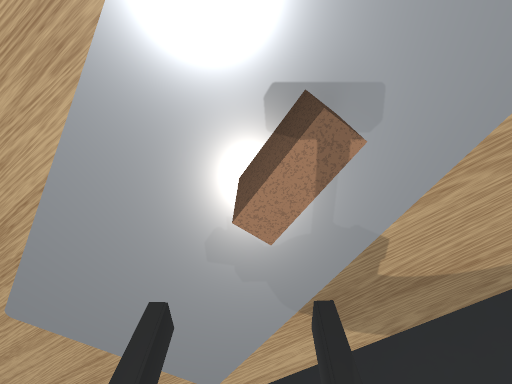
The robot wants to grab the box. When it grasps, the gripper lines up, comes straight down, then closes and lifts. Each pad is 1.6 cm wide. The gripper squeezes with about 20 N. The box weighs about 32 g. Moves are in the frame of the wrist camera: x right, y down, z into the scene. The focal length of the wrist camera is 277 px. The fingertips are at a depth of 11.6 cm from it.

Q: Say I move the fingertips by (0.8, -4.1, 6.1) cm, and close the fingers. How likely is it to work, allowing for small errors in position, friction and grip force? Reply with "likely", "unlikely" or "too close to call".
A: likely

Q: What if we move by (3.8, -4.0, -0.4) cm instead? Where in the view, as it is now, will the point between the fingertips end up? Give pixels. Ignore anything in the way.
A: (335, 219)

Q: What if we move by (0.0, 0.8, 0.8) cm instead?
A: (242, 325)

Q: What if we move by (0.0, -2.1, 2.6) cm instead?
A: (244, 251)

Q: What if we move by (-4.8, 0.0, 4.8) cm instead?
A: (164, 278)

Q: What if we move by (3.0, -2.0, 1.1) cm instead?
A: (308, 259)

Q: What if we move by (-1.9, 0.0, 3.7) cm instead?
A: (210, 284)

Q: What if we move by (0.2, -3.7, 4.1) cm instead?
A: (249, 217)

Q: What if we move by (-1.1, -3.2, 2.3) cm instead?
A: (221, 230)
